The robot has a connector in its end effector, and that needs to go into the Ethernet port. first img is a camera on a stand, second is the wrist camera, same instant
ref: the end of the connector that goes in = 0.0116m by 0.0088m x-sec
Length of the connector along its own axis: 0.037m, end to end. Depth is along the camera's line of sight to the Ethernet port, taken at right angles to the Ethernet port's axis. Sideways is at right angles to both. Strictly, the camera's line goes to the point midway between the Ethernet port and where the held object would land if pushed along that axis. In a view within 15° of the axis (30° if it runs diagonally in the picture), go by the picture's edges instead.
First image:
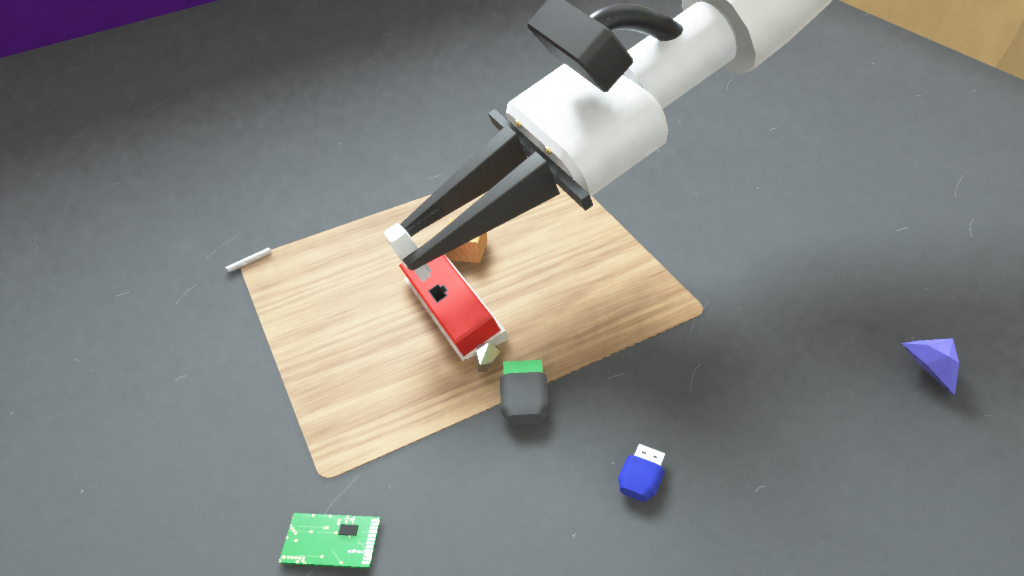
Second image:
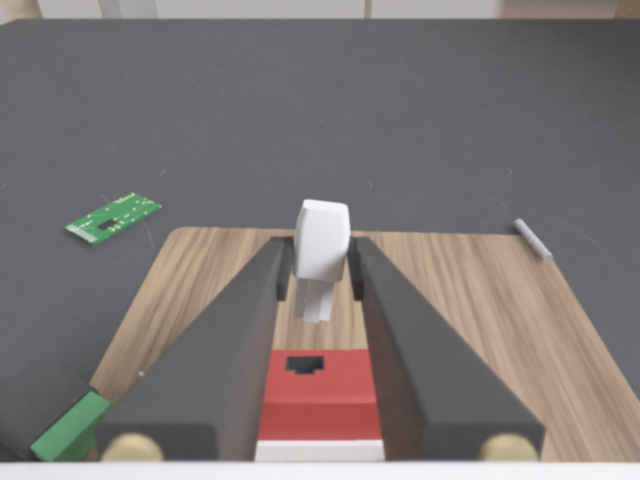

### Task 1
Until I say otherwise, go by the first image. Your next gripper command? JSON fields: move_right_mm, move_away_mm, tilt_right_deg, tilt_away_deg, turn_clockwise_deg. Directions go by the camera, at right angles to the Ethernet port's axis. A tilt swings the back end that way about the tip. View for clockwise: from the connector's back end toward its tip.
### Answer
{"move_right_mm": 0.9, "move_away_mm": -2.2, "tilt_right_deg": 1, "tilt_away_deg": -7, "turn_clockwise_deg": 0}
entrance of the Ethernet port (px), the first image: (437, 293)
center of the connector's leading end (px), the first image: (423, 274)
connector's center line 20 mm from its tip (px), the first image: (408, 252)
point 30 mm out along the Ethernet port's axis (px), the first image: (418, 264)
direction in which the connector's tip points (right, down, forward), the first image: [0.38, 0.64, 0.67]
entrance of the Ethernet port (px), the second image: (304, 363)
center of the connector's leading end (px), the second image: (311, 314)
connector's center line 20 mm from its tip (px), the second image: (318, 258)
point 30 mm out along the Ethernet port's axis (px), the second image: (303, 283)
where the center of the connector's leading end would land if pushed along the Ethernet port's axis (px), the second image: (311, 361)
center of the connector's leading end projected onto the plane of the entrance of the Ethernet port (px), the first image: (434, 291)
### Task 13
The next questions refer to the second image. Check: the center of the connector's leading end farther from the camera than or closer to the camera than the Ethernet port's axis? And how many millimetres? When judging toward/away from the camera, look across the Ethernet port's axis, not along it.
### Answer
0.8 mm farther
